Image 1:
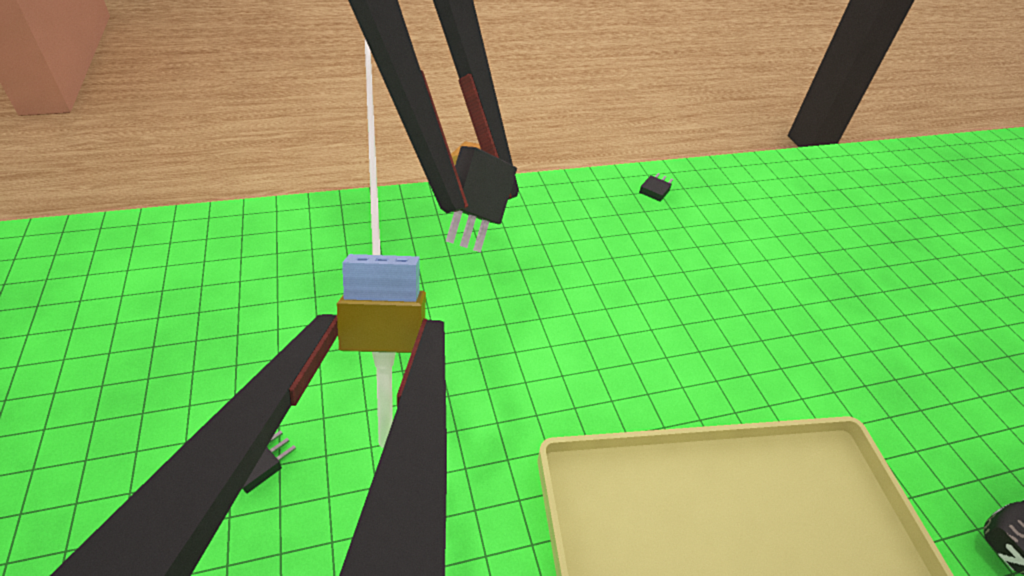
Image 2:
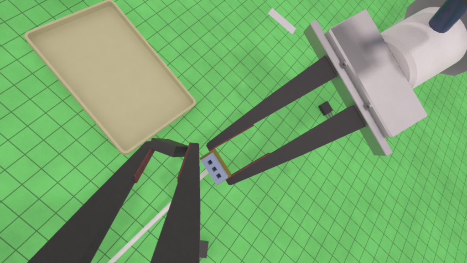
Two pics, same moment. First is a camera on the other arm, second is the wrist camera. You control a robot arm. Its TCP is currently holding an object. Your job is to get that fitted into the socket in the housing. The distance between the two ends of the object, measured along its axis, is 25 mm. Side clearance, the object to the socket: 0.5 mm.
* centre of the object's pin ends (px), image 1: (463,247)
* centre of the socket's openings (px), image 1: (382,259)
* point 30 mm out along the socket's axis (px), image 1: (379,141)
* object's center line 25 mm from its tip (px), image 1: (489,158)
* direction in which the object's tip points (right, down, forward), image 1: [-0.28, 0.96, 0.01]
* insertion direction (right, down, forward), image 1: [-0.04, 0.95, 0.30]
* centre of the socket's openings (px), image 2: (214,169)
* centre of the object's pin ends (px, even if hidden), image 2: (186,147)
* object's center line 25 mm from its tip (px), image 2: (162,147)
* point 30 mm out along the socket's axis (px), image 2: (210,176)
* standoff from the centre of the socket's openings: 2.3 mm
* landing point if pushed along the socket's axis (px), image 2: (187,147)
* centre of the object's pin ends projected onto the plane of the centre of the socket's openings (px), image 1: (463,255)
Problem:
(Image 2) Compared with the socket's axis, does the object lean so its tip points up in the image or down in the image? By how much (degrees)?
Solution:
down, 3.7°
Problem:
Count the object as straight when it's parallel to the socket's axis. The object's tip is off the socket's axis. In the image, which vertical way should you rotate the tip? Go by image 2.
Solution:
Up
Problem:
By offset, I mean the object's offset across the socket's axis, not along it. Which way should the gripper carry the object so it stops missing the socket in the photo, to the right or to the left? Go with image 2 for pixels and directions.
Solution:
It should carry it to the right.
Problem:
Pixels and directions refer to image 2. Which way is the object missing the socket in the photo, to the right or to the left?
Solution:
It's missing it to the left.
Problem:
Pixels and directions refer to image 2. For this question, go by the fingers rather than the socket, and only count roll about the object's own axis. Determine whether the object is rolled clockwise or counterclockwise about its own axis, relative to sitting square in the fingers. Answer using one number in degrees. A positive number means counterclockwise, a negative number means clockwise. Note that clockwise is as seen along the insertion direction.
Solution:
-14.6
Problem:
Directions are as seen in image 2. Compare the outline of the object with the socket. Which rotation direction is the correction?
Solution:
Clockwise
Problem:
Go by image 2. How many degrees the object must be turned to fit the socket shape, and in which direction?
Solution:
40.8° clockwise
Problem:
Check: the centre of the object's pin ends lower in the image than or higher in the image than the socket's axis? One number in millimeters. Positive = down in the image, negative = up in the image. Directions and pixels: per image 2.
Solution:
-13.6
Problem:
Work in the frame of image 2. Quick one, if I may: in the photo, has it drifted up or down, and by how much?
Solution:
Up, 13.6 mm
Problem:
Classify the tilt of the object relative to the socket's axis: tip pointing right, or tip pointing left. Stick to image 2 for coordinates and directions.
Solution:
right
